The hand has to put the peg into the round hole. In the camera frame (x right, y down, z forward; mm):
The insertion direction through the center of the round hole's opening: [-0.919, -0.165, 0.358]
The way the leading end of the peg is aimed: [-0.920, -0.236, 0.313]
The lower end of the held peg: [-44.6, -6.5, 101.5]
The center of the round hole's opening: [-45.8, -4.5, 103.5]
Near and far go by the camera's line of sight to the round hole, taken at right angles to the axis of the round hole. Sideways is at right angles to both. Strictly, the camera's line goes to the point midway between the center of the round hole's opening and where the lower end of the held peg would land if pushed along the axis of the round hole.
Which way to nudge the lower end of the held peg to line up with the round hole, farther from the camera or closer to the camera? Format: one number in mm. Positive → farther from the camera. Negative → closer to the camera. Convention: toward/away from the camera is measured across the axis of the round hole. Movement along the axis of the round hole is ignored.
1.7
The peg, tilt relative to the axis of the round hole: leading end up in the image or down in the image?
up
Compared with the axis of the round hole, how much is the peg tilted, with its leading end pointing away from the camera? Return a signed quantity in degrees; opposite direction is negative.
-3
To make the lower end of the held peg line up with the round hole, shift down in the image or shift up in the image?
down
